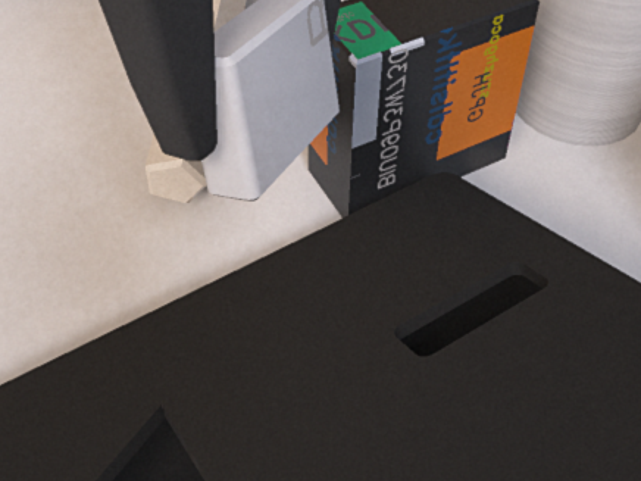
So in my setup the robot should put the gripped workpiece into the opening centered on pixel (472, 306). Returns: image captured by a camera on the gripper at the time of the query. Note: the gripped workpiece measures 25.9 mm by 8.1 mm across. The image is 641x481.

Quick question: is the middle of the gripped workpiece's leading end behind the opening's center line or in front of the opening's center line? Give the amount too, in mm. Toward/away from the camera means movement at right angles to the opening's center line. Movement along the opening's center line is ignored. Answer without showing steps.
4.2 mm in front
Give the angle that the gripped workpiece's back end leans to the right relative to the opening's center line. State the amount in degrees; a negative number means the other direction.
2
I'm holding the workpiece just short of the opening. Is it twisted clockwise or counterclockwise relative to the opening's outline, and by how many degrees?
Counterclockwise, 33 degrees.
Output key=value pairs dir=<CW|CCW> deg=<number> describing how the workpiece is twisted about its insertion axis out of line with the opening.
dir=CCW deg=33
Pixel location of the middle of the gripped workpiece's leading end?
(278, 152)
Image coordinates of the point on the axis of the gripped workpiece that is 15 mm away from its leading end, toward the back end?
(261, 55)
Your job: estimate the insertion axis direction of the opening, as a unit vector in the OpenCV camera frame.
[0.16, 0.90, 0.40]
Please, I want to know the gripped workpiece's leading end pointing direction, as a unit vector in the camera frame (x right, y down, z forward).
[0.13, 0.90, 0.41]
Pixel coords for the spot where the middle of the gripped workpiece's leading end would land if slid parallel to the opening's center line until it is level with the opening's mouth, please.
(320, 348)
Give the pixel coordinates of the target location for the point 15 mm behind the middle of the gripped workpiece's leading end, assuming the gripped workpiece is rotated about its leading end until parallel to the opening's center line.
(258, 55)
